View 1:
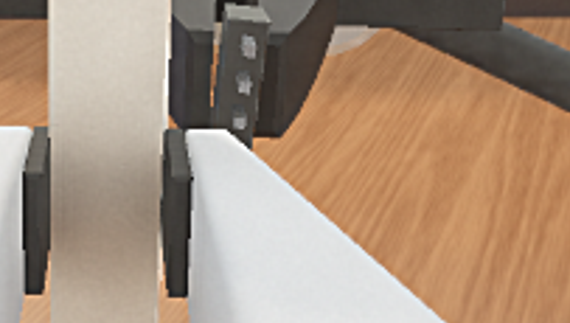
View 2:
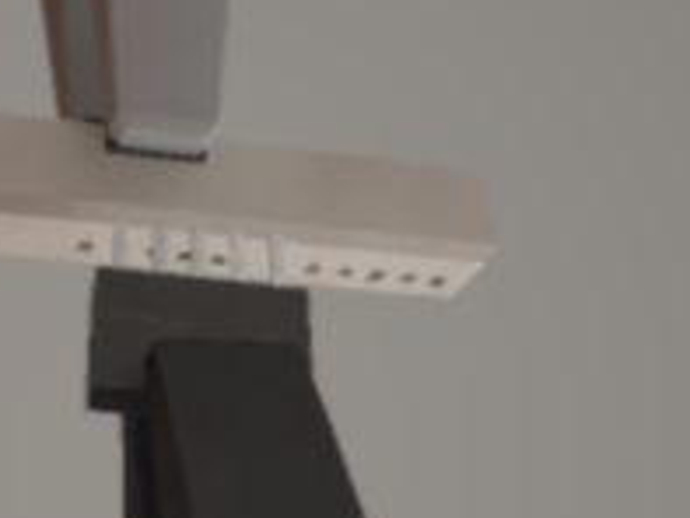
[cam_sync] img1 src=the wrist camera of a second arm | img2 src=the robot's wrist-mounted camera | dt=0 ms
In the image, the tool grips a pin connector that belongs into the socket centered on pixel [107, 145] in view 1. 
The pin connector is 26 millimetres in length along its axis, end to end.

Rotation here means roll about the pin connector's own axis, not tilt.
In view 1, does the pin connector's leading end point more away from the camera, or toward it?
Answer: toward
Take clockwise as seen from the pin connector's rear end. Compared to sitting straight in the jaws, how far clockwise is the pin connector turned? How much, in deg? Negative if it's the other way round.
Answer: -4
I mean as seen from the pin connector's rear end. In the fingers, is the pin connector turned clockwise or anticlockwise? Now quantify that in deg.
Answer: 4° anticlockwise
